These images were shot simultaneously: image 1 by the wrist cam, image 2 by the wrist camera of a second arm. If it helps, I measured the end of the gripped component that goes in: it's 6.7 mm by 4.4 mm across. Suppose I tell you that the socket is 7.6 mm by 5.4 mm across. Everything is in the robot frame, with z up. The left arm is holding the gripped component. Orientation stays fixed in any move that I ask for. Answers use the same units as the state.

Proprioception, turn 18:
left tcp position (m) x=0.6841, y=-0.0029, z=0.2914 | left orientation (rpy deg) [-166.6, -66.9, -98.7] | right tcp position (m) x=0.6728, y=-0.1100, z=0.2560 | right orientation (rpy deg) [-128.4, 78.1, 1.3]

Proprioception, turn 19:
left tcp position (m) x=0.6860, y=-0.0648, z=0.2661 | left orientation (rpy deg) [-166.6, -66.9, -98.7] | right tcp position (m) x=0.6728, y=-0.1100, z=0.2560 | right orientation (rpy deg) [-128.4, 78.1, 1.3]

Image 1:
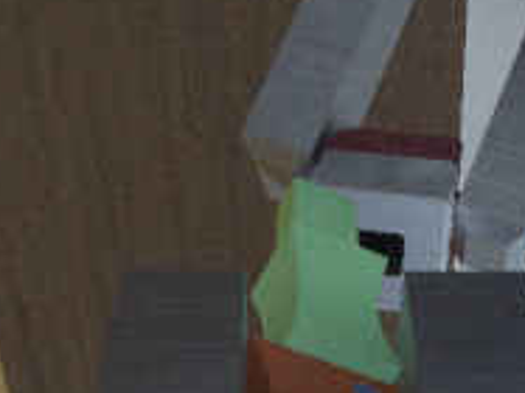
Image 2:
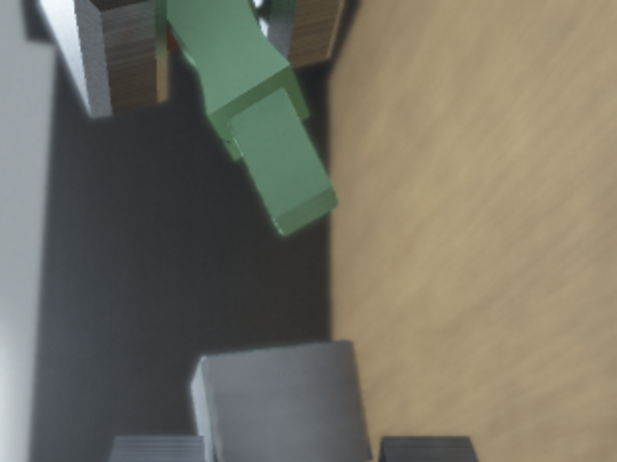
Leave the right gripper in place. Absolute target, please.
x=0.6728, y=-0.1100, z=0.2560
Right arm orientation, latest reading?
[-128.4, 78.1, 1.3]
